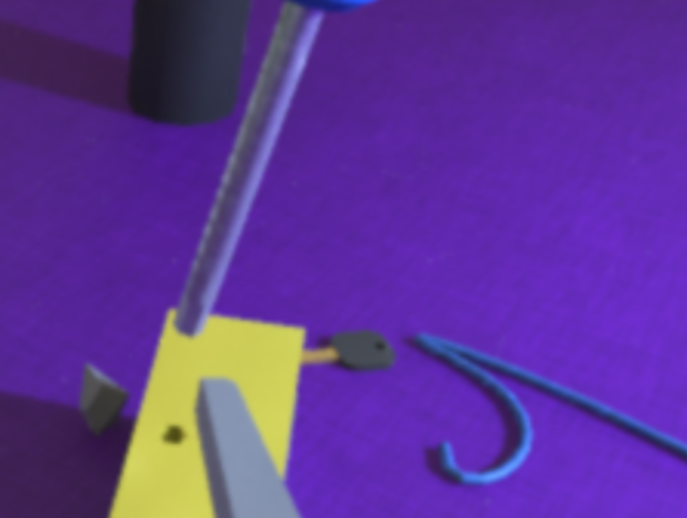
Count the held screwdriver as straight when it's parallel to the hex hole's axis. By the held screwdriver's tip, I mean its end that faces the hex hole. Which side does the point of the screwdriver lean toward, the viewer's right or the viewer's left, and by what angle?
The viewer's left, 11°
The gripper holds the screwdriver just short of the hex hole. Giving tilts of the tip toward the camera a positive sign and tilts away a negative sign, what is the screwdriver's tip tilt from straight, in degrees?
+5°
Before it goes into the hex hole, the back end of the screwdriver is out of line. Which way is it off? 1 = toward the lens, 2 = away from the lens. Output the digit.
2
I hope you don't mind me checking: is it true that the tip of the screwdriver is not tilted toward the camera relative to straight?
No
